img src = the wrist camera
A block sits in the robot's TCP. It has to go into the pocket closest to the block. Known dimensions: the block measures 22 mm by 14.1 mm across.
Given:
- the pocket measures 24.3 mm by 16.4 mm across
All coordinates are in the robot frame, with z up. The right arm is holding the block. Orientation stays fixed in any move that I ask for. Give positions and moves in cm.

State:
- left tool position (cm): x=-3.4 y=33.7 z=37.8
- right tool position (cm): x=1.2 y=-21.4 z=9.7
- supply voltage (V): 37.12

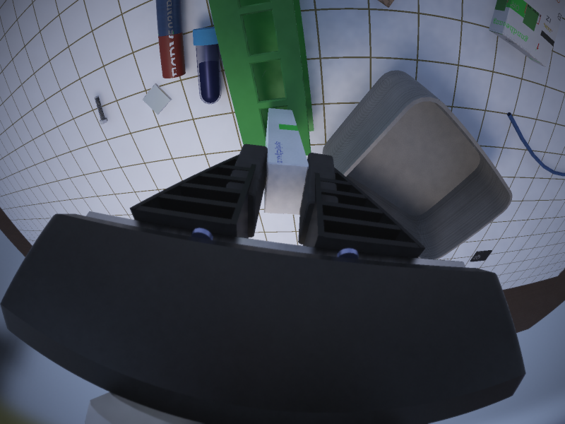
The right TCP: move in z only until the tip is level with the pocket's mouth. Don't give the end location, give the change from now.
x=0.0 y=0.0 z=-0.4
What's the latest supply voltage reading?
37.12 V
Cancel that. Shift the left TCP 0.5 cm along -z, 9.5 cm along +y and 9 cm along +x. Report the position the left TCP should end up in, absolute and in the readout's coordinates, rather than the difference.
x=5.6 y=43.2 z=37.3
